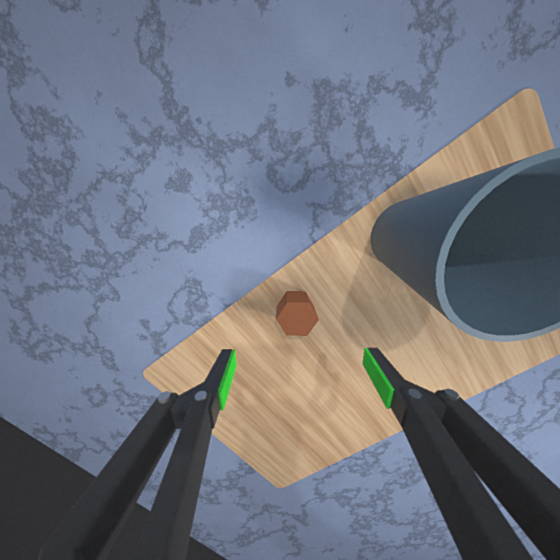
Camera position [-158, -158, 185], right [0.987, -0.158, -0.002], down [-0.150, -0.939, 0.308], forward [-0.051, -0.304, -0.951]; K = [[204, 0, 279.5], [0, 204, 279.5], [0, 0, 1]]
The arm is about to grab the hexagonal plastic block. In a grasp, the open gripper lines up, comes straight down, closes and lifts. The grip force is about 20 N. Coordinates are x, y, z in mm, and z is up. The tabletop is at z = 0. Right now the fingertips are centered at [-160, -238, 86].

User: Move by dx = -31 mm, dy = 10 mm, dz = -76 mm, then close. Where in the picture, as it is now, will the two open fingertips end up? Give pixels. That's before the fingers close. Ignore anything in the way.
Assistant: [218, 298] and [297, 297]

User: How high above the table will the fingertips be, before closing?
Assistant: 10 mm

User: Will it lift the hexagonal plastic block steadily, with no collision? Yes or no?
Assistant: No

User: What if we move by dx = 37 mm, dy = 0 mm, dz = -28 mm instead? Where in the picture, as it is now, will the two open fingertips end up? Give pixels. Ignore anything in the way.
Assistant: [295, 324] and [400, 323]

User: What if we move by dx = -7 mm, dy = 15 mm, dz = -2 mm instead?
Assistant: [219, 335] and [348, 334]

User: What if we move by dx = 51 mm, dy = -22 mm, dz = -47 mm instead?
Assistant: [314, 332] and [404, 331]

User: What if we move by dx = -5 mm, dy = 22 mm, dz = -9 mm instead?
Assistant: [223, 317] and [348, 315]

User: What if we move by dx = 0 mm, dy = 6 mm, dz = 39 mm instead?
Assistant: [212, 409] and [399, 407]

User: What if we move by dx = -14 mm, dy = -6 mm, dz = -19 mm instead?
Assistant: [223, 349] and [331, 347]

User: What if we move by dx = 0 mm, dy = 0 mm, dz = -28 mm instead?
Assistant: [244, 331] and [347, 330]

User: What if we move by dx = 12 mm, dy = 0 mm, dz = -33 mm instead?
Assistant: [261, 325] and [361, 323]
